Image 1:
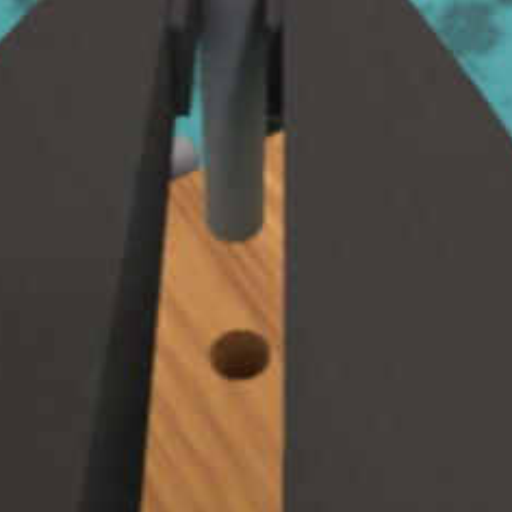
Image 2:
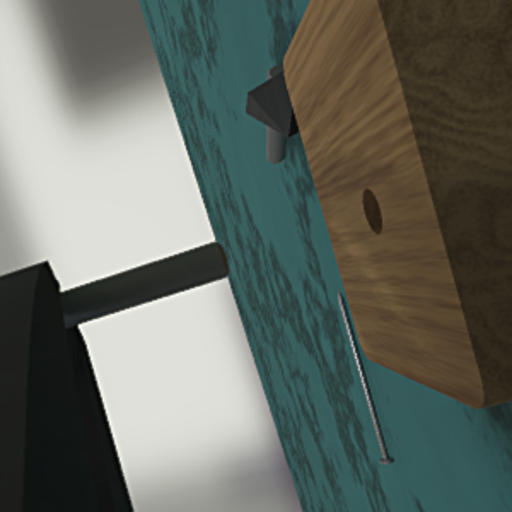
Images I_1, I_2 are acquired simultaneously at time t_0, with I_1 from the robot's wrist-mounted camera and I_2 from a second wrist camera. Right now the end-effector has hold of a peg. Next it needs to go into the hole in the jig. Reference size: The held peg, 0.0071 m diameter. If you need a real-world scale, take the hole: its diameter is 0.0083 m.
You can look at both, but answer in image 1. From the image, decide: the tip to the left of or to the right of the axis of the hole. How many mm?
0.0 mm
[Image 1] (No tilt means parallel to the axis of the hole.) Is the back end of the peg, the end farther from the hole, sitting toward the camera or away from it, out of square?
Toward the camera
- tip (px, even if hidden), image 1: (235, 224)
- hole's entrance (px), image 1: (240, 354)
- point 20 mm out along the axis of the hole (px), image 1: (236, 256)
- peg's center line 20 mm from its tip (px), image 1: (233, 105)
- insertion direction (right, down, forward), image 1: [-0.01, 0.78, 0.62]
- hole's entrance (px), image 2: (372, 211)
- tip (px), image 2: (224, 258)
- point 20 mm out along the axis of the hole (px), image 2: (257, 247)
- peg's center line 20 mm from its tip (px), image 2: (120, 291)
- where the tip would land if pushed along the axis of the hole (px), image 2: (372, 212)
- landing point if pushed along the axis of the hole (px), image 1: (240, 355)
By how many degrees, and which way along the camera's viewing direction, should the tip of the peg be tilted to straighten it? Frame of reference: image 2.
2.6° toward the camera
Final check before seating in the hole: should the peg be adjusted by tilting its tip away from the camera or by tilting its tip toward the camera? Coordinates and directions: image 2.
It should be adjusted by tilting its tip 2.6° toward the camera.
